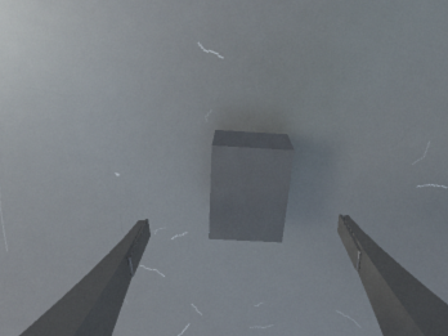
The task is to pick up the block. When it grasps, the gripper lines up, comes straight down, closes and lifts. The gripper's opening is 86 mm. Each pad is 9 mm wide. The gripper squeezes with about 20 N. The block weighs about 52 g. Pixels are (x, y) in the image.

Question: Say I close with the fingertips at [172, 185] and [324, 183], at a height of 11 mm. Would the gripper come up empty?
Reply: No.
